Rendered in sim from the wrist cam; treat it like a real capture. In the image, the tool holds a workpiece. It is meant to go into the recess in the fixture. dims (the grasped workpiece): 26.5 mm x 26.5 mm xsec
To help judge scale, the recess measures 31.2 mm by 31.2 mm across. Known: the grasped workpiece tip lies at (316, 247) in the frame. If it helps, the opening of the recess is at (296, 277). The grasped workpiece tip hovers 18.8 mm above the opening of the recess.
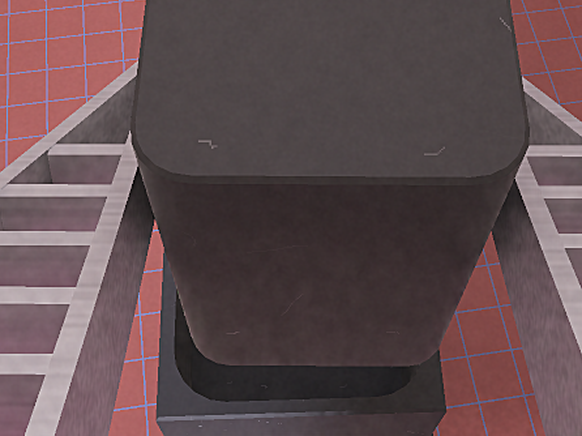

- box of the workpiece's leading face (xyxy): [187, 142, 447, 367]
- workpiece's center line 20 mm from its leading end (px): (321, 157)
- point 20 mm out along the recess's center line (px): (298, 211)
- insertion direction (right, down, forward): [-0.01, 0.52, 0.86]
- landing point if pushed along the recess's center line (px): (312, 305)
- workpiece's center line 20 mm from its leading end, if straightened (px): (322, 159)

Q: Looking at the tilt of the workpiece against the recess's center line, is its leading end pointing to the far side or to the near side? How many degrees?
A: 0.6° to the near side

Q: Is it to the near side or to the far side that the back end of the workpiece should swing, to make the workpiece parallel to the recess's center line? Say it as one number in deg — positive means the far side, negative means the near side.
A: -0.6

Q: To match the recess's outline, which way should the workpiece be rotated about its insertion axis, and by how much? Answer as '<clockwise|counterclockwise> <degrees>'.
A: counterclockwise 2.3

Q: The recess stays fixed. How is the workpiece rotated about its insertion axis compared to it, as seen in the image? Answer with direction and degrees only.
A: clockwise 2.3 degrees

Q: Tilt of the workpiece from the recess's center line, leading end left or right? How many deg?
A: 0.5° right

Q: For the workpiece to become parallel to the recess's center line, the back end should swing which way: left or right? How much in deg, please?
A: 0.5° right

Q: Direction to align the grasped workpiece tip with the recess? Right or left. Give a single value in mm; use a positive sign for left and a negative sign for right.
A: 2.2

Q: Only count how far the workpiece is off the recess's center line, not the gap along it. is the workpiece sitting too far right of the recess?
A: yes

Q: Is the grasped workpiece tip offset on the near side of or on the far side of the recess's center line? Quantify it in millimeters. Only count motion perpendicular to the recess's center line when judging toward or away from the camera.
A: 3.6 mm to the near side

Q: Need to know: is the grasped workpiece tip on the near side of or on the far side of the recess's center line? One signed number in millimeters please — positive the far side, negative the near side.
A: -3.6
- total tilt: 0.8°
